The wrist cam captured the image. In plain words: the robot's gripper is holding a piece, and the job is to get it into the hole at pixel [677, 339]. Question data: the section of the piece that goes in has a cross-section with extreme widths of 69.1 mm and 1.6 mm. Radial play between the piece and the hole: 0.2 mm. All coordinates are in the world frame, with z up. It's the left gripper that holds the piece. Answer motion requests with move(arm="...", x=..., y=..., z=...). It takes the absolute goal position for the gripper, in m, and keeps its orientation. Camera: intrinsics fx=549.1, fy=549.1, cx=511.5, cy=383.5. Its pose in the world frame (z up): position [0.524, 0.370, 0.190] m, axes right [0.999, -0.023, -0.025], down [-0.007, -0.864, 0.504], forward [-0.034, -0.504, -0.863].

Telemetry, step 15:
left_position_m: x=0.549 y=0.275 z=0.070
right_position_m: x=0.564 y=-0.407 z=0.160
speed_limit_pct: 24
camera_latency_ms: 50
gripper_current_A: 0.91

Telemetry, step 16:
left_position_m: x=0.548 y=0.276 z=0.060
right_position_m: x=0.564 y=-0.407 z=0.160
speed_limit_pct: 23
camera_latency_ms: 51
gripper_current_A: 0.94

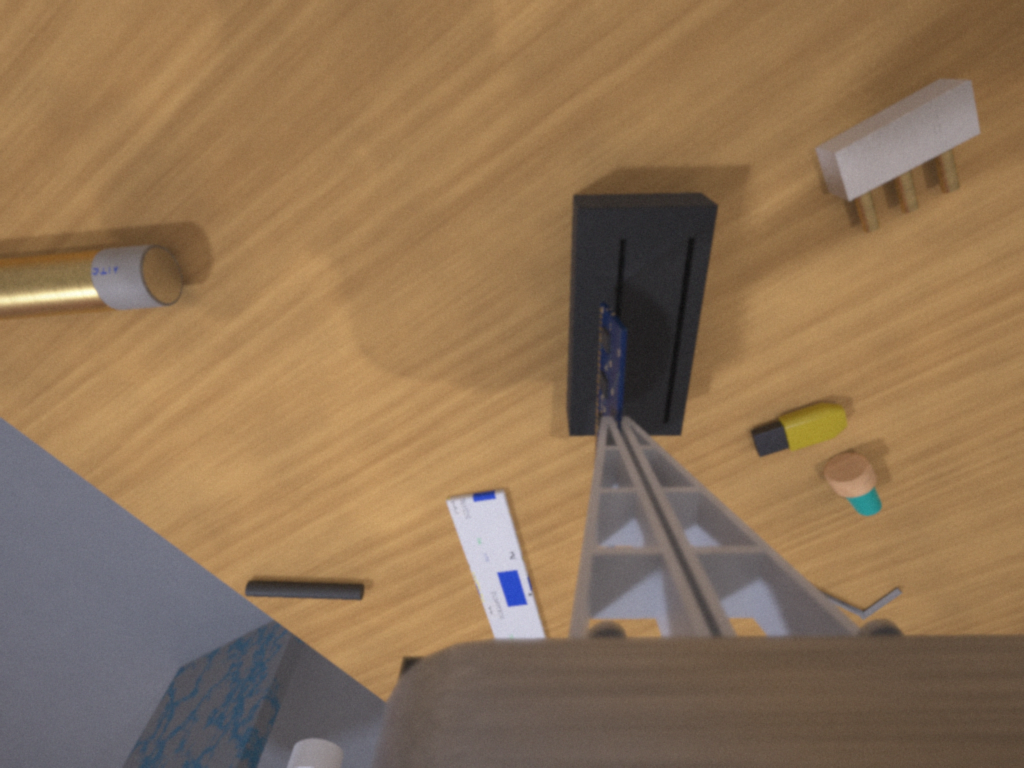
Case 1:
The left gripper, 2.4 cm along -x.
move(arm="left", x=0.524, y=0.276, z=0.060)
